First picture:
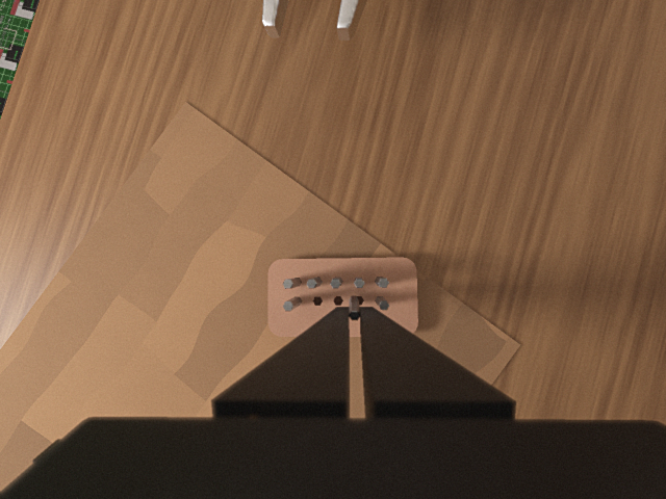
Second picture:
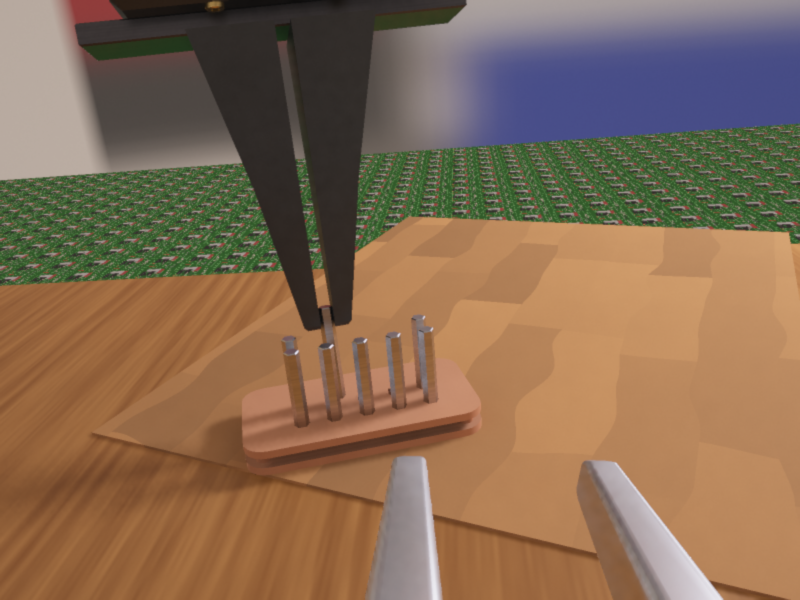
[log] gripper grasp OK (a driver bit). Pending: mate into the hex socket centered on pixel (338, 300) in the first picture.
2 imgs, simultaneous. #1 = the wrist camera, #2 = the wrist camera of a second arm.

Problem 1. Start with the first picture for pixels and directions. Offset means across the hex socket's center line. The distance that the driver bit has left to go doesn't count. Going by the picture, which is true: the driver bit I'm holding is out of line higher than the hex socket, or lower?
higher
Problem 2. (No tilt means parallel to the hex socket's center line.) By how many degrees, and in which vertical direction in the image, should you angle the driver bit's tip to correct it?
8° down
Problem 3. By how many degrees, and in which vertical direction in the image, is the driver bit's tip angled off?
8° up
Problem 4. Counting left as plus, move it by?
7.6 mm
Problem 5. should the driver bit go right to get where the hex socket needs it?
no
